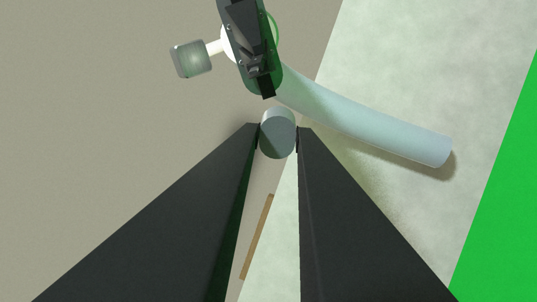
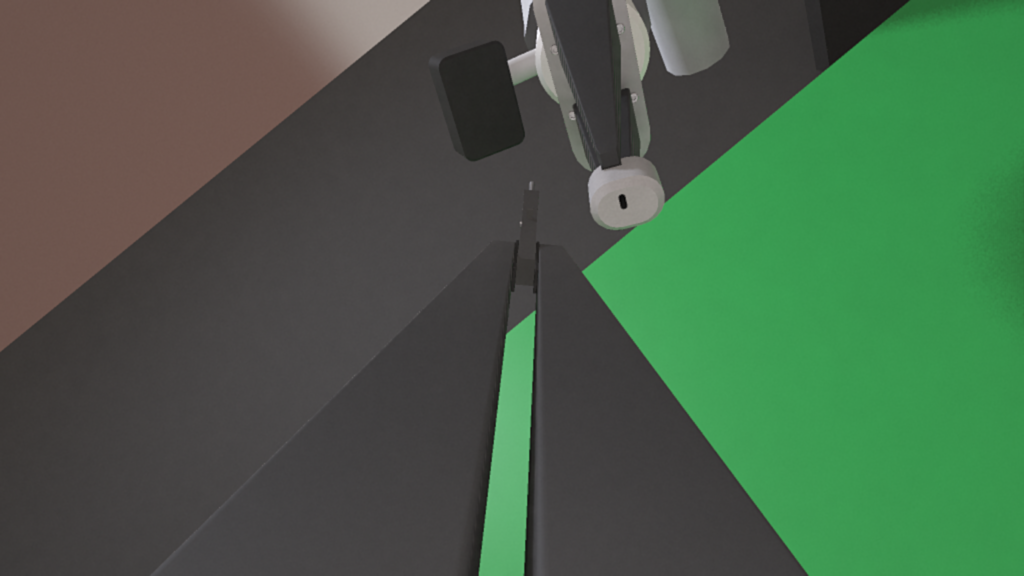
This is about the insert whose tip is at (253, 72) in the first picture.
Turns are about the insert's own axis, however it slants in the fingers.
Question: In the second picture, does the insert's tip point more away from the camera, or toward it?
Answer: away

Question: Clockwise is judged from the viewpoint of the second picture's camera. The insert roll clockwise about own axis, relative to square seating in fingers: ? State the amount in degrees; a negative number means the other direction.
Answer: 0

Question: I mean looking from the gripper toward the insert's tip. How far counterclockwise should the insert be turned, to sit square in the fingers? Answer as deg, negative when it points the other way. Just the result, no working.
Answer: 0

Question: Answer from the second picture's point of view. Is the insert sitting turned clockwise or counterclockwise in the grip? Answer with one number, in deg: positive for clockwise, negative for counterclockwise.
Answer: 0
